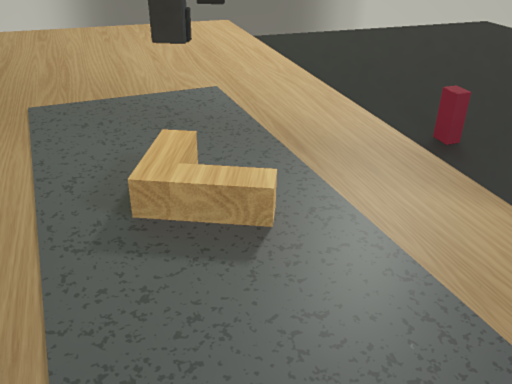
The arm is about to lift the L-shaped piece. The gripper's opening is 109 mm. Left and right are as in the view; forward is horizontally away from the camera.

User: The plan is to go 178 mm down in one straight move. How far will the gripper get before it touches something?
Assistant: About 139 mm
